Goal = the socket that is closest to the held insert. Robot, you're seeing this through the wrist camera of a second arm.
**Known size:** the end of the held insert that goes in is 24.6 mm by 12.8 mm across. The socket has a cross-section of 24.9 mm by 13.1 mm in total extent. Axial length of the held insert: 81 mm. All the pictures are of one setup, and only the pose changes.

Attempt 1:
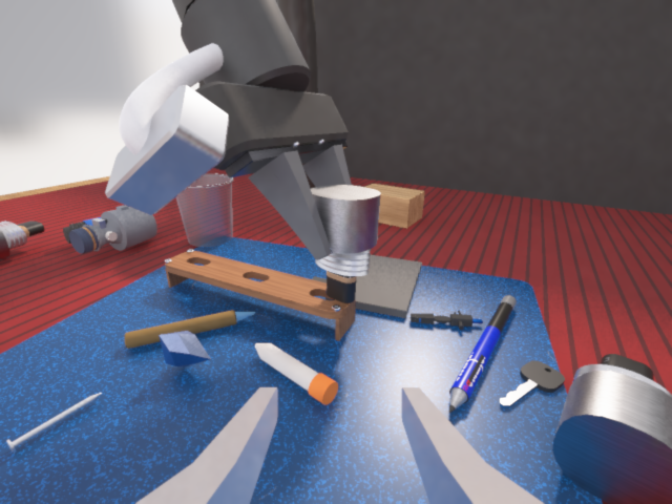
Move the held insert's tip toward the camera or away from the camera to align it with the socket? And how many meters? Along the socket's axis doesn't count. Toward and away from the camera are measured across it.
Away, 0.0066 m
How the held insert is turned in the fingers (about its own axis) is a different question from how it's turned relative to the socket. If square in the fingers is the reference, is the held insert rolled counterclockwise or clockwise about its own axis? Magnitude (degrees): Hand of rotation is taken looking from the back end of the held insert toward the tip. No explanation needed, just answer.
Clockwise, 13 deg

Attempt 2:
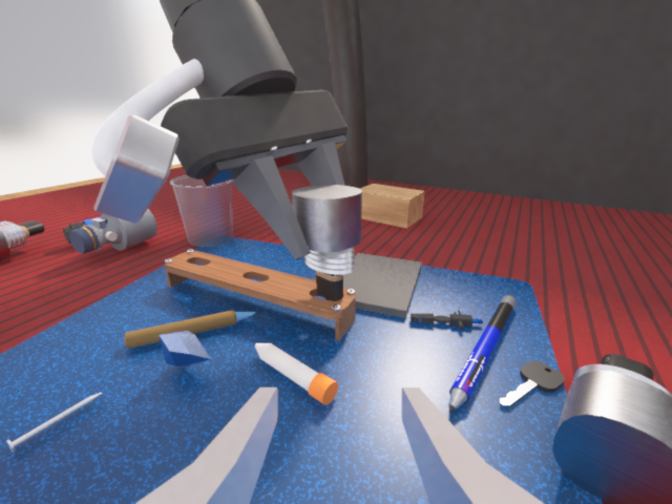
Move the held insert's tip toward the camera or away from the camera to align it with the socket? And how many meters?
Away, 0.0019 m
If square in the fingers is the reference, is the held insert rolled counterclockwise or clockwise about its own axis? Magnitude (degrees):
Clockwise, 7 deg

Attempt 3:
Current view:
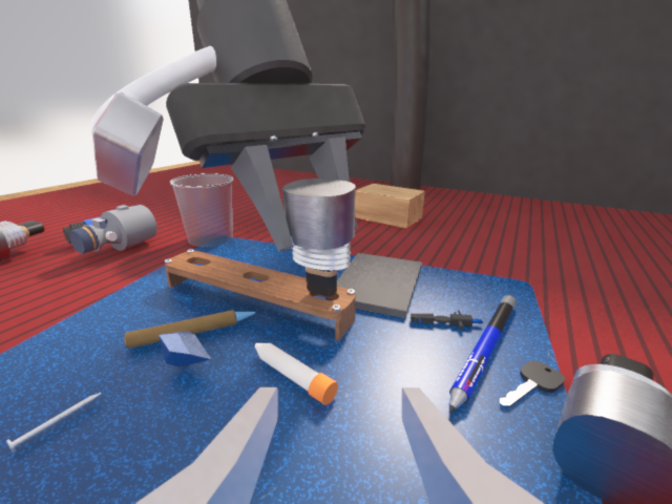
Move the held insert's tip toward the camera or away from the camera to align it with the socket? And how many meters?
Away, 0.0028 m
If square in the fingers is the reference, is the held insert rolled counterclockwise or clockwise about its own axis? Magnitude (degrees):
Counterclockwise, 27 deg

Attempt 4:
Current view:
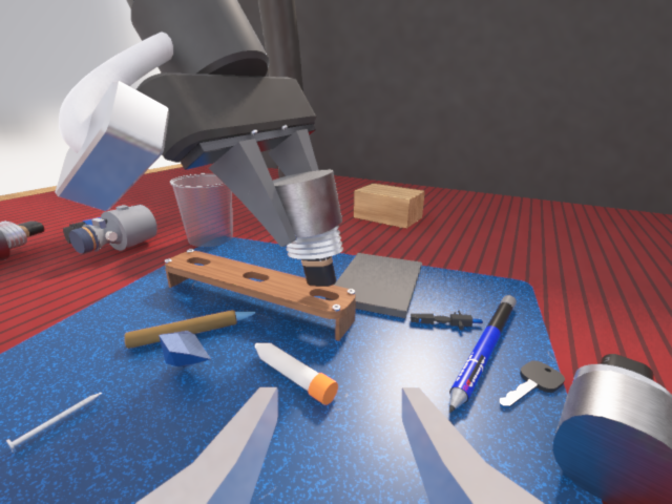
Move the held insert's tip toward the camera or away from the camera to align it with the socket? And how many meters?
Away, 0.0012 m
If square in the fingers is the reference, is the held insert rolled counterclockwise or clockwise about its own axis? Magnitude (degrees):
0 deg
